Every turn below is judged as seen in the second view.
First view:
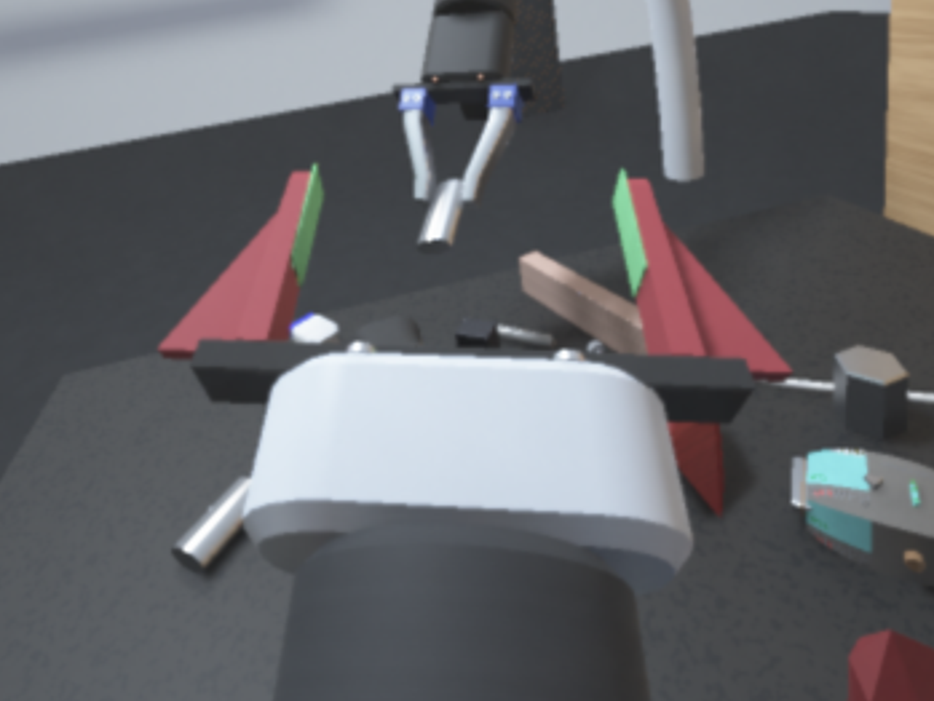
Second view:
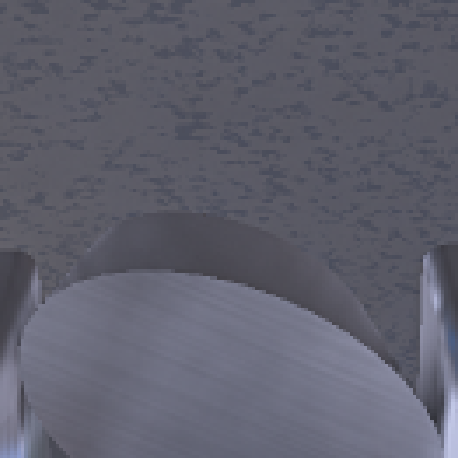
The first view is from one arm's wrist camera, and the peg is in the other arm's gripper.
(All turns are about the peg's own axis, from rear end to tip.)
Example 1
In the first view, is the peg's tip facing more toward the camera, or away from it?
Toward

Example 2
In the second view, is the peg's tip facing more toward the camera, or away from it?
Away

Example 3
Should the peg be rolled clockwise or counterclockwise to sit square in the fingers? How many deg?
Counterclockwise, 23 deg
